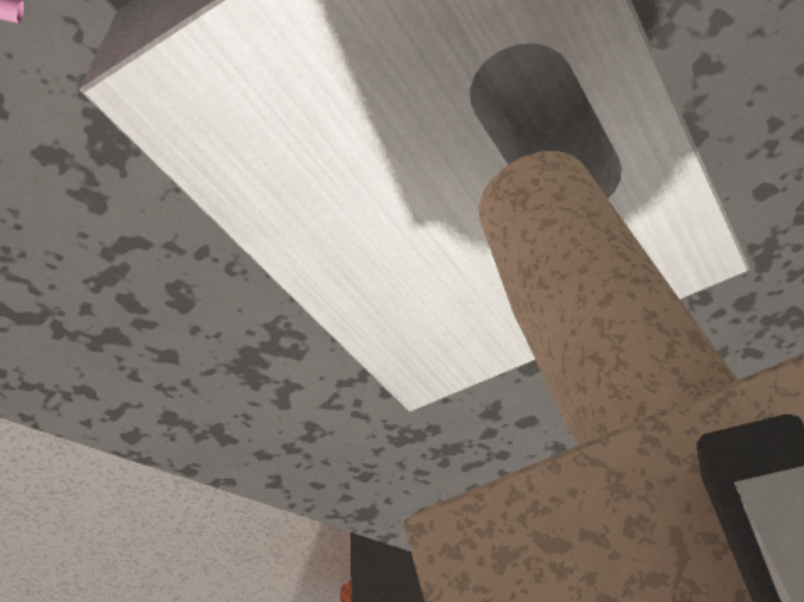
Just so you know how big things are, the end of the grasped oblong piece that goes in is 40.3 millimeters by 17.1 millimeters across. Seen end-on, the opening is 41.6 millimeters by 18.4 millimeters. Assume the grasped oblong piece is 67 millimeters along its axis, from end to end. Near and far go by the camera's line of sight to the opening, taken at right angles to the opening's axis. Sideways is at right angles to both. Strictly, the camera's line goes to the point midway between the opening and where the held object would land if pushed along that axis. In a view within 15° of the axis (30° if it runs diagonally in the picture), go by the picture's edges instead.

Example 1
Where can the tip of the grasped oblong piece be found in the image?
[548, 249]
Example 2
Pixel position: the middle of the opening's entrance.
[549, 136]
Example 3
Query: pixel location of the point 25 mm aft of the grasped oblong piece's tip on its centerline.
[620, 374]
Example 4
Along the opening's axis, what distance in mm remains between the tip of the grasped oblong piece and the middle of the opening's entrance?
29.4 mm
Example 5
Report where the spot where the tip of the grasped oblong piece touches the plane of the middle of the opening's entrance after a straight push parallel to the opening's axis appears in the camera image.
[515, 143]
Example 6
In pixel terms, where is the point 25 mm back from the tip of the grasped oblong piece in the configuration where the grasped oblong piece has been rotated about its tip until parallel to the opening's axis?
[587, 376]
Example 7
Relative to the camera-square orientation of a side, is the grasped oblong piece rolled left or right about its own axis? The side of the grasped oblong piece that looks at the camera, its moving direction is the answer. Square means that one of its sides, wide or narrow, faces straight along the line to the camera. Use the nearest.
right
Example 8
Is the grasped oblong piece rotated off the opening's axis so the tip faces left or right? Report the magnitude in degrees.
10° left
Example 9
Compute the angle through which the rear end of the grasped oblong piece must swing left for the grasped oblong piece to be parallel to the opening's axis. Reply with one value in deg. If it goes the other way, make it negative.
10
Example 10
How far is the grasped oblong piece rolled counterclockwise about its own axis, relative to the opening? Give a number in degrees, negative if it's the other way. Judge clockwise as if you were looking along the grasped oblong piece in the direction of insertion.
-13
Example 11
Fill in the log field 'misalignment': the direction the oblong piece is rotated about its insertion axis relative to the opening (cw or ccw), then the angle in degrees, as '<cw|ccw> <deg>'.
cw 13
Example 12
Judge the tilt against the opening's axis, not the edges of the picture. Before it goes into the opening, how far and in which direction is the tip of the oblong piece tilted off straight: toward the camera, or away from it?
5° toward the camera
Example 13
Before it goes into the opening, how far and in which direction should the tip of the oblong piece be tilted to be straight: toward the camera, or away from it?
5° away from the camera
